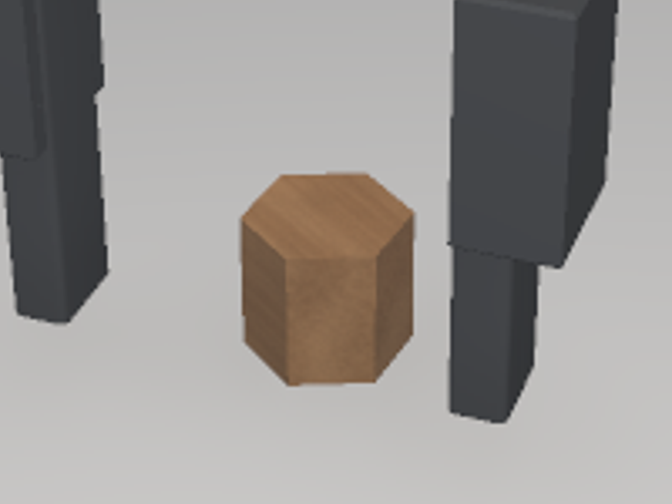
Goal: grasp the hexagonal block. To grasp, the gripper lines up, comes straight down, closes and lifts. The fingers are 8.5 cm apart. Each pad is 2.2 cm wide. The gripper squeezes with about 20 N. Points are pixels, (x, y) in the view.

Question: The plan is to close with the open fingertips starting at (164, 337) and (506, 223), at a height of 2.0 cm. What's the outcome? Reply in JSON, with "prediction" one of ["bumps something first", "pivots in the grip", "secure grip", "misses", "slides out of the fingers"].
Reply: {"prediction": "secure grip"}
